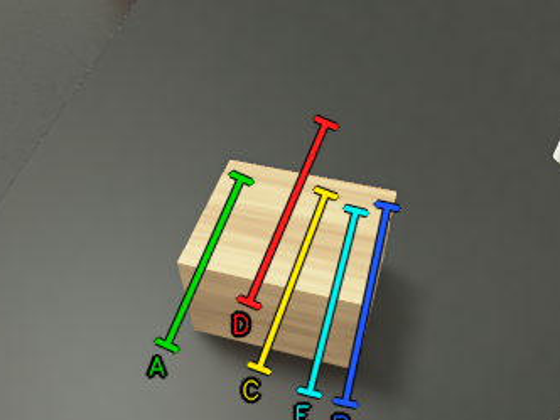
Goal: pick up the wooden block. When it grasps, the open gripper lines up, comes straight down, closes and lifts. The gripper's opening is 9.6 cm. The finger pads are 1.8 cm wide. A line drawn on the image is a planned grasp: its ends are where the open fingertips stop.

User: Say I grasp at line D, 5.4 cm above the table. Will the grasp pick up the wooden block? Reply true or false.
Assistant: false
